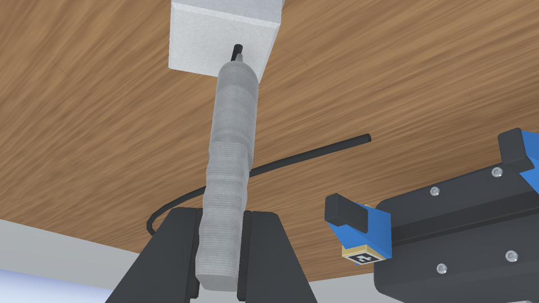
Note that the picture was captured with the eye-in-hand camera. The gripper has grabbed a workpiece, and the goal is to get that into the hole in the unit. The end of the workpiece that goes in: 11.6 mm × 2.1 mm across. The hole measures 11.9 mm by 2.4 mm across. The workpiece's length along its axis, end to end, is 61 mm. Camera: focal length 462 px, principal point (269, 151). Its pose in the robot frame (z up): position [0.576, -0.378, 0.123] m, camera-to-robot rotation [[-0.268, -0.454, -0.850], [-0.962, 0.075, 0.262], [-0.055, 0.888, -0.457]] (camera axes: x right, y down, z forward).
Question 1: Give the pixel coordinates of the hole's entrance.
(235, 57)
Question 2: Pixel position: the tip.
(240, 62)
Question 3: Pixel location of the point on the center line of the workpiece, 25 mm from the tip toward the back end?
(232, 141)
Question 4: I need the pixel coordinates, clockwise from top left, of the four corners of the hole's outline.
(234, 43), (243, 45), (236, 70), (228, 68)
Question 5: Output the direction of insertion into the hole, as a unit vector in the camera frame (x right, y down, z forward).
[0.05, -0.89, 0.46]
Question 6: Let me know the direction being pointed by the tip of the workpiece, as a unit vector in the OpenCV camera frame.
[0.05, -0.90, 0.44]
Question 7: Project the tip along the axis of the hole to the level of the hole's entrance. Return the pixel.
(240, 58)
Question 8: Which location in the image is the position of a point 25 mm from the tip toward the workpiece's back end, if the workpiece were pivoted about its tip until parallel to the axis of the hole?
(232, 140)
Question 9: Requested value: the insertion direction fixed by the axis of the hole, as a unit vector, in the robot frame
[0.00, 0.00, -1.00]
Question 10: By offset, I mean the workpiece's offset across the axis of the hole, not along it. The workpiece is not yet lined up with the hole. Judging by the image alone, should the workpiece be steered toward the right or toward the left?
Toward the left
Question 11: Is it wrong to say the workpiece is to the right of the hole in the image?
No
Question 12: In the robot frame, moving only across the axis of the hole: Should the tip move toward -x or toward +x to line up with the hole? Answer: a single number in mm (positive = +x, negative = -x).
+0.9
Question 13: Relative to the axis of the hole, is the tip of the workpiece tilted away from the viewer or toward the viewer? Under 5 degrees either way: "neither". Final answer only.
neither
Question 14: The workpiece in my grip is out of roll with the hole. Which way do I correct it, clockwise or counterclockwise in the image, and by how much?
Clockwise, by 12°.
